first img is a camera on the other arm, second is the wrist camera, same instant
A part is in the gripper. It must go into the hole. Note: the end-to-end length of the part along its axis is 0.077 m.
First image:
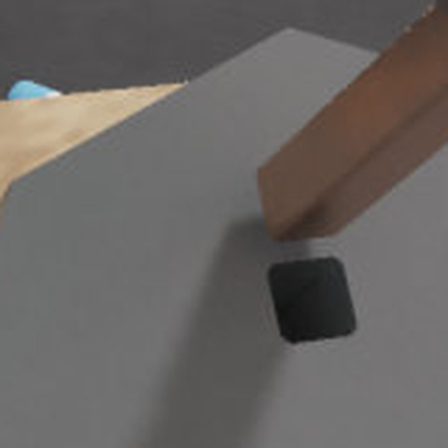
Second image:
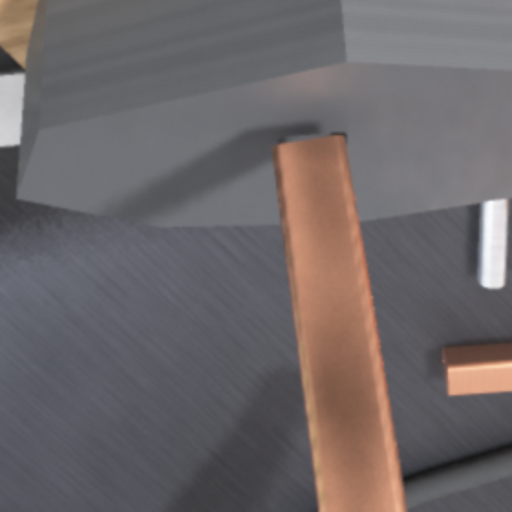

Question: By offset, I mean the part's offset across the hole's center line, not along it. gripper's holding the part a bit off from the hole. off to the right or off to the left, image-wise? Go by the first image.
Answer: to the left
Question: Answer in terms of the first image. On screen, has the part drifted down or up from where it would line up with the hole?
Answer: Up
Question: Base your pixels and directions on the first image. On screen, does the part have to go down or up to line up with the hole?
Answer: Down
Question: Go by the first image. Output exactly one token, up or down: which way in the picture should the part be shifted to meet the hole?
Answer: down
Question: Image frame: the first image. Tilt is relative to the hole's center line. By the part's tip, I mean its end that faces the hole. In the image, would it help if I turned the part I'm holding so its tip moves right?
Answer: Yes
